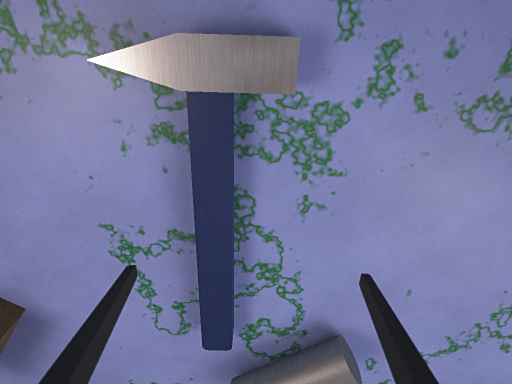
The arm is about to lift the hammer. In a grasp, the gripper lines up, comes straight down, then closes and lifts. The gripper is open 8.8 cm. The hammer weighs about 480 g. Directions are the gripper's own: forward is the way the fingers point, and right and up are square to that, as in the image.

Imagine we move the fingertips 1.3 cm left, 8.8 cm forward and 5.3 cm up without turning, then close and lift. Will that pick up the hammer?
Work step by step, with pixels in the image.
Open fingertips: (155, 93) and (310, 100)
Their height above the table: 0.5 cm
Way in: clear.
The fingers overlap it by 1.4 cm from their tips.
Width at the pads: 2.3 cm
Once gripped, the pads press on it head-on.
Weight: about 480 g
Center of mass: (216, 87), 0.6 cm horizontally from the middle of where it's gripped
The pads can hold that.
Answer: Yes.

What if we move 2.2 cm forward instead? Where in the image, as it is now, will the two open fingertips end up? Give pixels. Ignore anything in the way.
(153, 238) and (346, 246)

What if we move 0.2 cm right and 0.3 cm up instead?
(141, 263) and (367, 271)

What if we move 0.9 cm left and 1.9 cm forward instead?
(130, 241) and (328, 249)

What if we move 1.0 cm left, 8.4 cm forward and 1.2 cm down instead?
(168, 197) and (304, 202)
